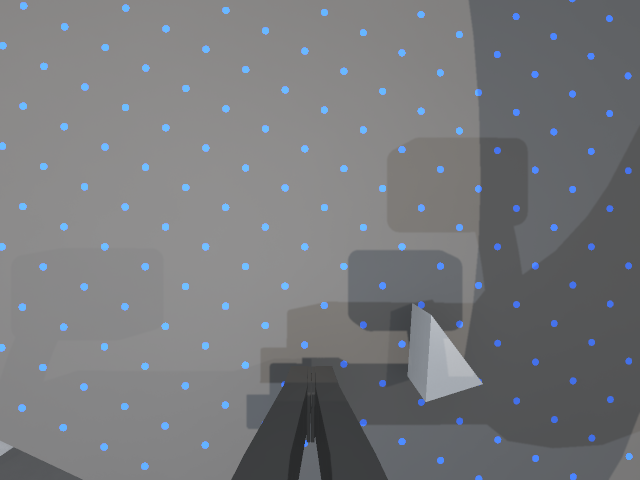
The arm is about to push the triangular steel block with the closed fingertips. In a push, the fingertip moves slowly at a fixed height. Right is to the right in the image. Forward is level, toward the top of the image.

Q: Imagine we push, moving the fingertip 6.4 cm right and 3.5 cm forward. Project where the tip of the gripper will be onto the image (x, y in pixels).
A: (431, 319)

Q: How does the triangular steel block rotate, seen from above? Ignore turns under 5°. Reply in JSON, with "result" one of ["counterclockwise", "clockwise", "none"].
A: {"result": "clockwise"}

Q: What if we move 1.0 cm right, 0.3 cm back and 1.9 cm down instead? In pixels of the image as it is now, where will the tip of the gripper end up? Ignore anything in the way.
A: (328, 373)

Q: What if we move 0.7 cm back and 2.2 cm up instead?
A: (310, 429)

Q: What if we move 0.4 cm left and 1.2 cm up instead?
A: (302, 400)
